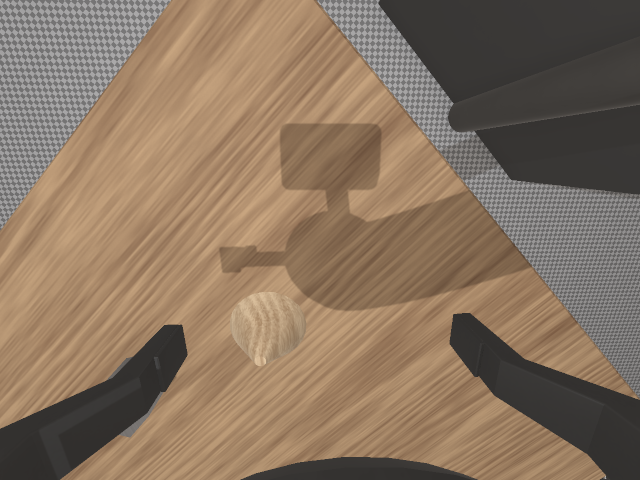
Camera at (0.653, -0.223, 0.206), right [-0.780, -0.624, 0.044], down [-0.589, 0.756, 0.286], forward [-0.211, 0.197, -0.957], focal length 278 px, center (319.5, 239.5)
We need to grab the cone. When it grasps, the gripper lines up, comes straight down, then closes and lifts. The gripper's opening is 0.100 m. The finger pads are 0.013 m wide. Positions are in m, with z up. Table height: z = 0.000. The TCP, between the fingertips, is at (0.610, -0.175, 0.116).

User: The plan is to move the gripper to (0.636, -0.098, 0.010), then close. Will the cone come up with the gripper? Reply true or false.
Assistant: false

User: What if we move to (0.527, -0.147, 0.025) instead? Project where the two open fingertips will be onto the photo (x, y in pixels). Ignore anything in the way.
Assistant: (310, 345) and (439, 340)

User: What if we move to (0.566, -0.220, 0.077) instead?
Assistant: (340, 273) and (532, 267)

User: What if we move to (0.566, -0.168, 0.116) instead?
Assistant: (270, 407) and (508, 395)

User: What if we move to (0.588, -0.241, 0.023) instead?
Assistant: (326, 199) and (474, 195)

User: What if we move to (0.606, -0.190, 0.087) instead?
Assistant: (235, 282) and (448, 275)

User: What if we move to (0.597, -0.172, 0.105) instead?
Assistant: (219, 344) and (452, 334)

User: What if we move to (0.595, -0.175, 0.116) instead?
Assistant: (219, 359) and (476, 348)

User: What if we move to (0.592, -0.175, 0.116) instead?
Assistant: (227, 363) and (481, 352)
